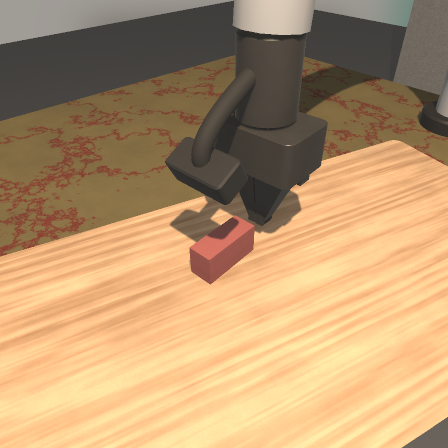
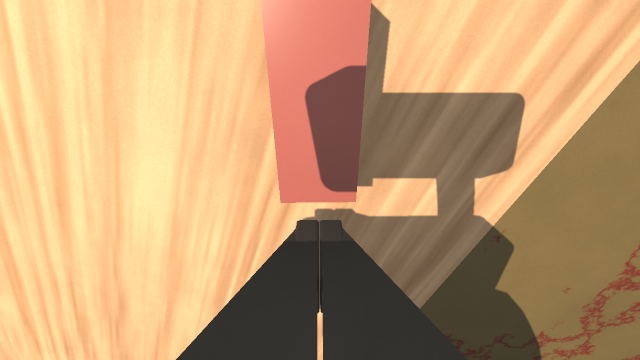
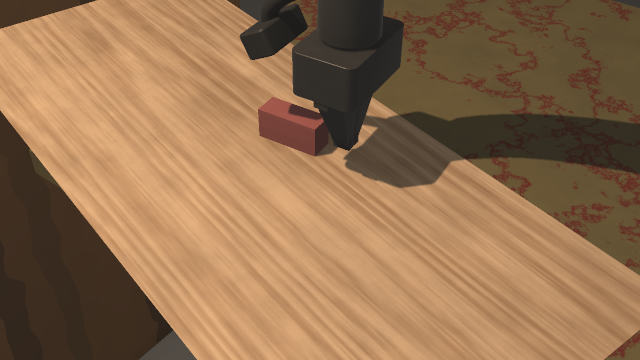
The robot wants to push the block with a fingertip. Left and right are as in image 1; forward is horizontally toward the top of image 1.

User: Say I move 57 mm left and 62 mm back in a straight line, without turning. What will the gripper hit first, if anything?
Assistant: The block
